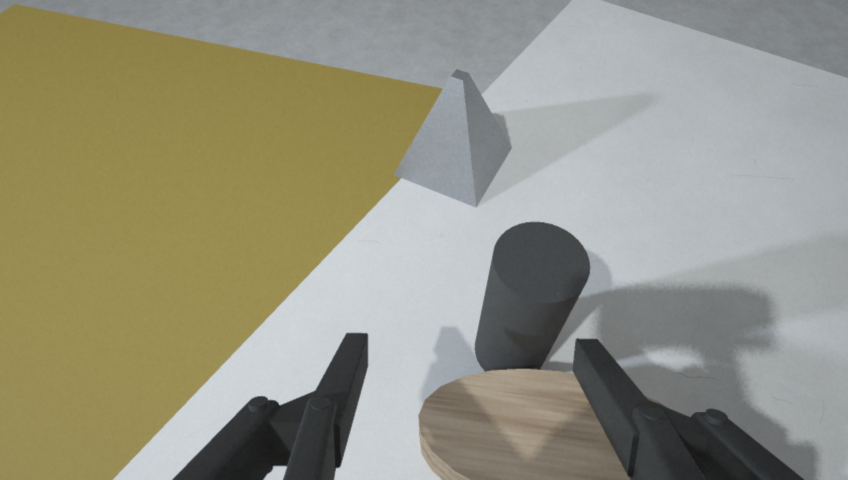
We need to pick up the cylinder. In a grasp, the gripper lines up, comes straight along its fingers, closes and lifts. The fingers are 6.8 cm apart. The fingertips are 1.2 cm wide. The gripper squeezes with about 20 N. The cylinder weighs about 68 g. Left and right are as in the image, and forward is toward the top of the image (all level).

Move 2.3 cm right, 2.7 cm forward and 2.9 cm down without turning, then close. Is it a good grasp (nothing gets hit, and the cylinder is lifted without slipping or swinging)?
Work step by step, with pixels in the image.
Open fingertips: (435, 315) and (600, 319)
Their height above the table: 4.5 cm
Way in: clear.
The fingers overlap it by 2.1 cm from their tips.
Width at the pads: 3.4 cm
Once gripped, the pads press on it about 5° from head-on.
Weight: about 68 g
Center of mass: (522, 311)
The pads can hold that.
Answer: Yes.

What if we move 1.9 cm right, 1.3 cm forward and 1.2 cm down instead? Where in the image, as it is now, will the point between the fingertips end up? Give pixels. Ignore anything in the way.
(519, 331)

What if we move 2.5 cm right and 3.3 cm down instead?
(529, 385)

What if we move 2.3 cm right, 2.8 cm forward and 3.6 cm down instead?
(513, 323)

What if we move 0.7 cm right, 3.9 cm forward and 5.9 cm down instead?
(472, 321)

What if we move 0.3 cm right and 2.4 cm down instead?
(475, 377)

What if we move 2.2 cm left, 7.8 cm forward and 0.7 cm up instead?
(408, 167)

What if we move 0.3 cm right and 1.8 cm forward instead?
(475, 305)

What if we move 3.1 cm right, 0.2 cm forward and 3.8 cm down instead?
(541, 384)
